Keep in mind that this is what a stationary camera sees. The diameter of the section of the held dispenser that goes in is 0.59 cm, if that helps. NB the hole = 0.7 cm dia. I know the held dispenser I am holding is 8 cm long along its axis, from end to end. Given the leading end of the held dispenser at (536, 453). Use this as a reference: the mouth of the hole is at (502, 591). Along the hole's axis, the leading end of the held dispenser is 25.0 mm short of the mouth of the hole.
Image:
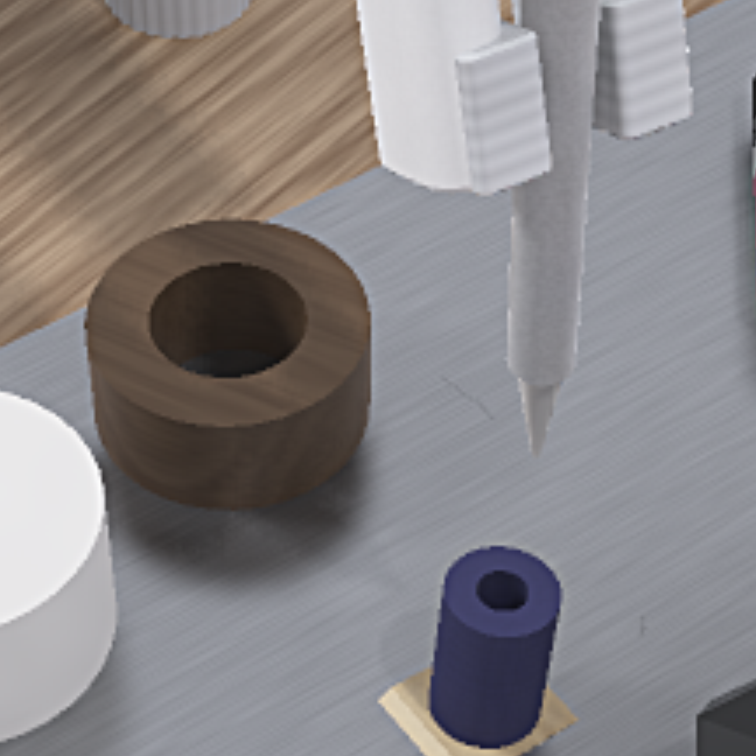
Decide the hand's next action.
Swing the held dispenser's tail end 3.9° right and 5.3° away from the camera, pivoting on its leading end. Shift the held dispenser 1.4 mm left and 1.3 mm towards the camera. Then slide it straight in.
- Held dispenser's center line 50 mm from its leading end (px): (551, 166)
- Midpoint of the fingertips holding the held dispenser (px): (537, 134)
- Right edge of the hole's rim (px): (529, 595)
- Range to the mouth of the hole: 35.4 cm
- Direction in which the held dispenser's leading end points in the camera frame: [0.00, 0.60, 0.80]
